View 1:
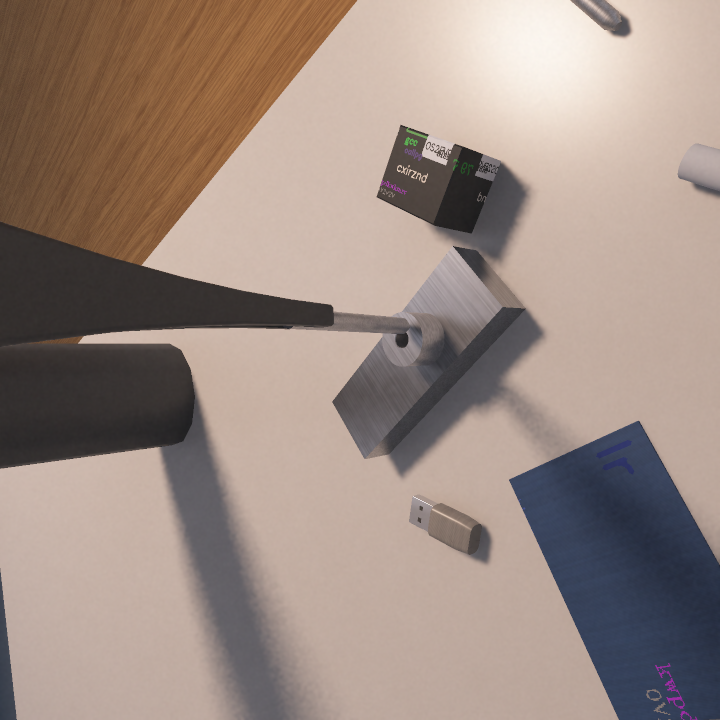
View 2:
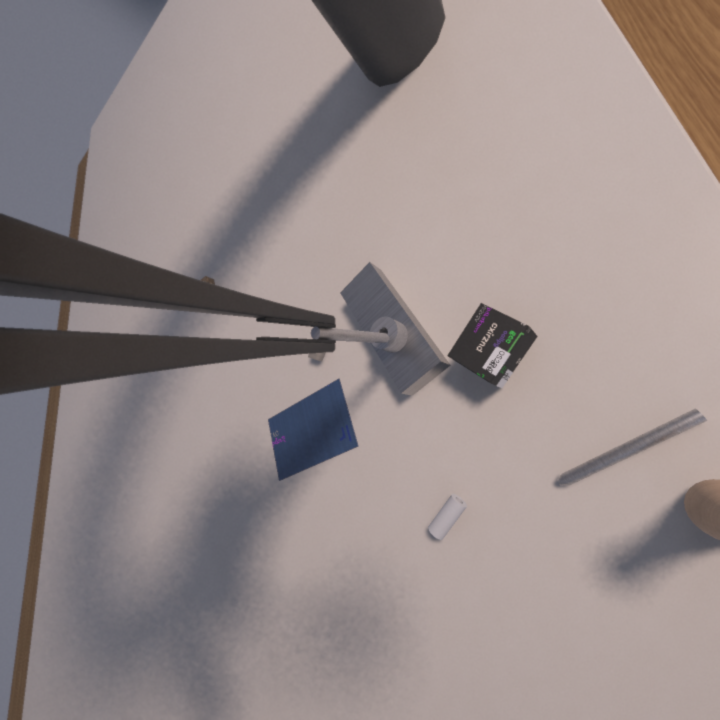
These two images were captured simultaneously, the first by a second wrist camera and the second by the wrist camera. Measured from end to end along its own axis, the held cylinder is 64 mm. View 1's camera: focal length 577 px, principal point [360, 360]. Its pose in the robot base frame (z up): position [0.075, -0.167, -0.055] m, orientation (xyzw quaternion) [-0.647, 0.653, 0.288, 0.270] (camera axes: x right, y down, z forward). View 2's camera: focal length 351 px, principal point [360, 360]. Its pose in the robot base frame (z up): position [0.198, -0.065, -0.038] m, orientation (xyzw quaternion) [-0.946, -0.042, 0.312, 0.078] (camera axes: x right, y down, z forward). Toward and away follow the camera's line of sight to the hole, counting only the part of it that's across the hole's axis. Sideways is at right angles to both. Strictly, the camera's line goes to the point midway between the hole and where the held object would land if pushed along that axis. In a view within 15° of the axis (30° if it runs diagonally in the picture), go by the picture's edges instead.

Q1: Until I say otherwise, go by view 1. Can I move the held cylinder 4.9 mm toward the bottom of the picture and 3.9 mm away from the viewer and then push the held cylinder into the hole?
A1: No. Swing the held cylinder's tail end 11° away from the viewer, pivoting on its tip. Then make that move, and push it straight in.
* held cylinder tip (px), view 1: [406, 326]
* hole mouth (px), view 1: [401, 339]
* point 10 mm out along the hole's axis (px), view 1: [383, 339]
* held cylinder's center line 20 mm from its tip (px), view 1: [376, 324]
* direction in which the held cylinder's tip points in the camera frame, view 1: [0.59, -0.01, 0.81]
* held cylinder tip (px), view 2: [387, 338]
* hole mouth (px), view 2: [383, 332]
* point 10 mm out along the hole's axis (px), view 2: [374, 328]
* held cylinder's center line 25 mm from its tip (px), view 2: [364, 336]
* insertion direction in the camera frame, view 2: [0.58, 0.17, 0.79]
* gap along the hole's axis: 1.5 mm
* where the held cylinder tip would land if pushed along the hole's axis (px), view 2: [388, 339]
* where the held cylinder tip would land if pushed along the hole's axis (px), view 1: [409, 326]
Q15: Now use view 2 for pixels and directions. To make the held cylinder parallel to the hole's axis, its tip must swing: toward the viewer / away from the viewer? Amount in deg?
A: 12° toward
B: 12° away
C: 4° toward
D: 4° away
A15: C
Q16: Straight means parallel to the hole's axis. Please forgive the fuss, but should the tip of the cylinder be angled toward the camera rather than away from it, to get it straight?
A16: Yes
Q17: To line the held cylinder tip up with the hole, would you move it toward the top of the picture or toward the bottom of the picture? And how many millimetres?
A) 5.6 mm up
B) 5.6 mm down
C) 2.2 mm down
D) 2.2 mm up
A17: D
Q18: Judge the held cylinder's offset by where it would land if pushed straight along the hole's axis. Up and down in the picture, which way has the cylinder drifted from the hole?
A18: Down
